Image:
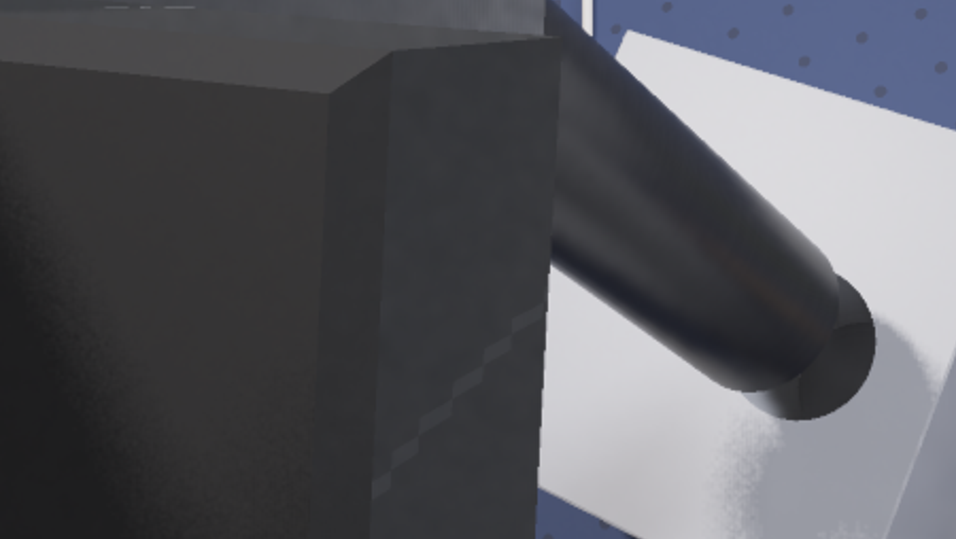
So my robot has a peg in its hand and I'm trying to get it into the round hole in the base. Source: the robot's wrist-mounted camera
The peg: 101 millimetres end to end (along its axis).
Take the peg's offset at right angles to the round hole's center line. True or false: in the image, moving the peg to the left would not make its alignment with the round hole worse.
True
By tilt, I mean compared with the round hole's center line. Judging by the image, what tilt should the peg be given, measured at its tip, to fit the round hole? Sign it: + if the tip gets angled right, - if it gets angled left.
-11°
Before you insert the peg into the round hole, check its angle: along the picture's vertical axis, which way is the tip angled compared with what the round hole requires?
Down
